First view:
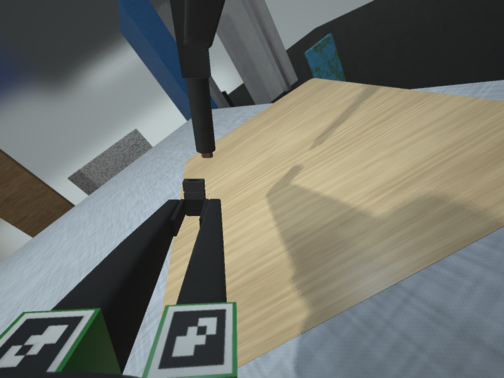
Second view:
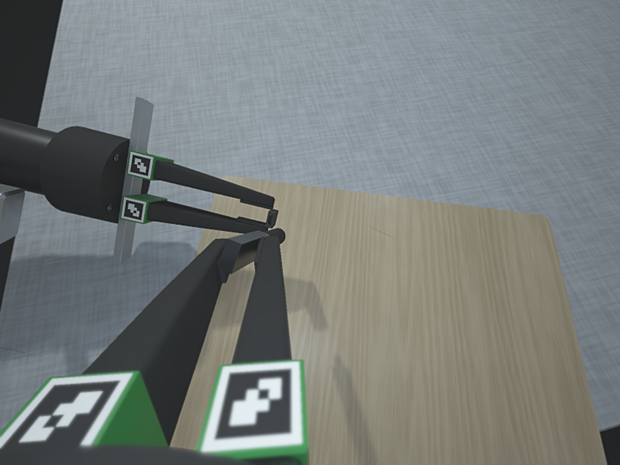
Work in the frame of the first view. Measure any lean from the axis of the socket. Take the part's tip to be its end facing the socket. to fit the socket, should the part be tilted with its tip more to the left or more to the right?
left
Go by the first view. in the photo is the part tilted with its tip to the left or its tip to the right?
right
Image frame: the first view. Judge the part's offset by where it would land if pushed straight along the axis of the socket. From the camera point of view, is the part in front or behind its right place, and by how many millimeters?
Behind, 8.6 mm
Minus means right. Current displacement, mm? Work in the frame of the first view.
-8.8 mm
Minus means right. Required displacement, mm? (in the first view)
8.8 mm
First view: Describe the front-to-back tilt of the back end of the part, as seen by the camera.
Leaning toward the camera
